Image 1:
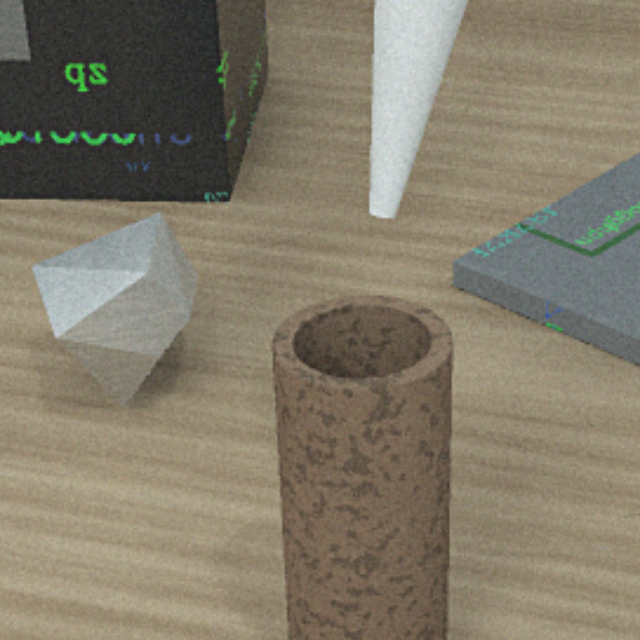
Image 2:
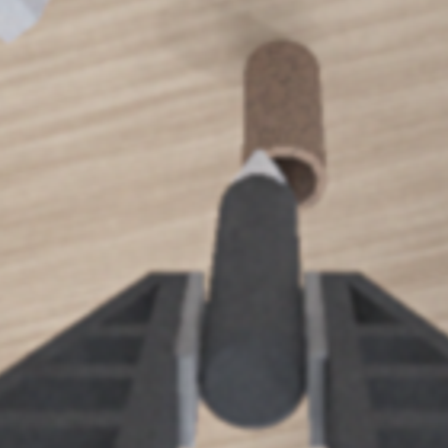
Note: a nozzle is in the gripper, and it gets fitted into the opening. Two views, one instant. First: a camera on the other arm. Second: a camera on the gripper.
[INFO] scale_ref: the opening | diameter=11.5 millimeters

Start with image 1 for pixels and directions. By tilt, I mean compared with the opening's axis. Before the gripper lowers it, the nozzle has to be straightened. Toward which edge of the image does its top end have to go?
Left
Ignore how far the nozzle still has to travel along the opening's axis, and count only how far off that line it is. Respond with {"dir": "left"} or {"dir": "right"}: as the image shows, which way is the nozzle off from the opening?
{"dir": "right"}
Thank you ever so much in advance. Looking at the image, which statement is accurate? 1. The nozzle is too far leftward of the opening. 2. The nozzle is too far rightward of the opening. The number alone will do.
2
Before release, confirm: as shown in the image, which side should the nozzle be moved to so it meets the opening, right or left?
Left
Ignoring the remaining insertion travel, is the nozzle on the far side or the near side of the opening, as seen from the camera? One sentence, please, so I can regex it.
It is on the far side.
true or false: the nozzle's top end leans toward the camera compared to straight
false
